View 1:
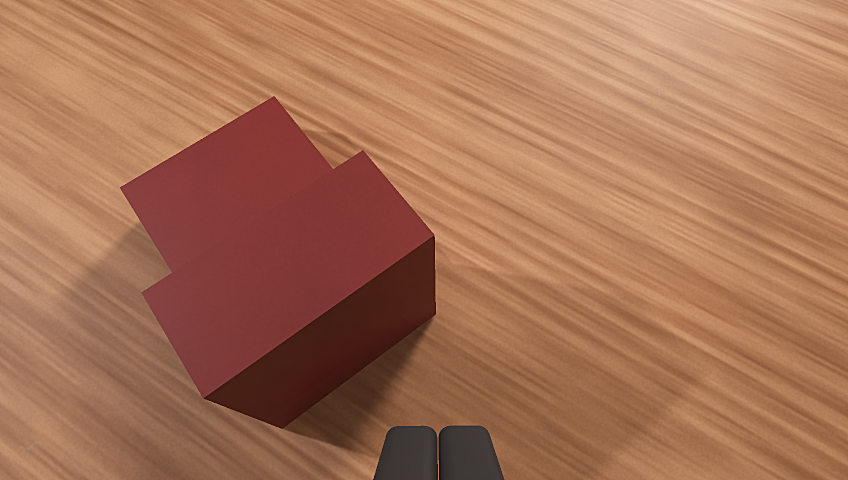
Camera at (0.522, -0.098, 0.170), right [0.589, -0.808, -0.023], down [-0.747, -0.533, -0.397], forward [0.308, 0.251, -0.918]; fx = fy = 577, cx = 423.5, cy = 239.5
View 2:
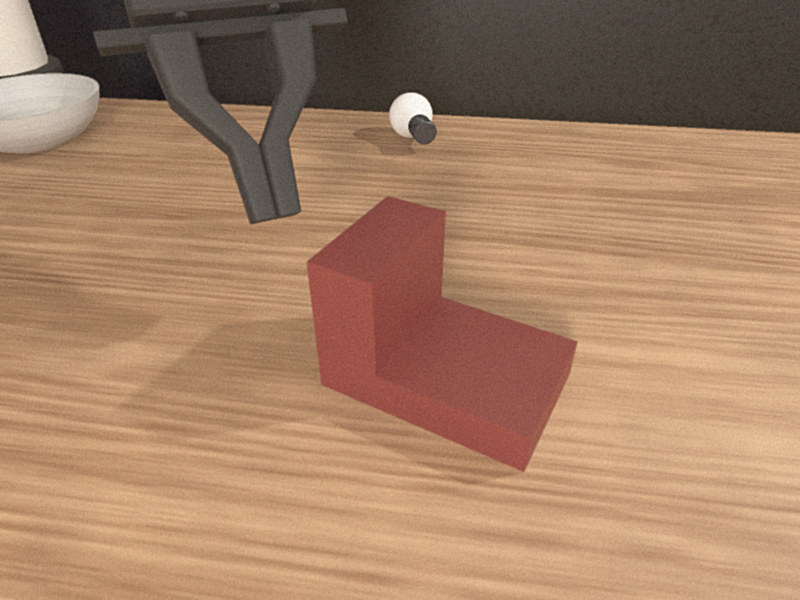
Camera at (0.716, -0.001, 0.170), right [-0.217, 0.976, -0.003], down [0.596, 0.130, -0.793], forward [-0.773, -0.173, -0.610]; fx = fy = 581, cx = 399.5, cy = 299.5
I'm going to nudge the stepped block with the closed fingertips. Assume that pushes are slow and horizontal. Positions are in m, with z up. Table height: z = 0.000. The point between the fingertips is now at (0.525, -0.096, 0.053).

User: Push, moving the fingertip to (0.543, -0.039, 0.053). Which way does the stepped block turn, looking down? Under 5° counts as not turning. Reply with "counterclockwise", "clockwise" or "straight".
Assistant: straight
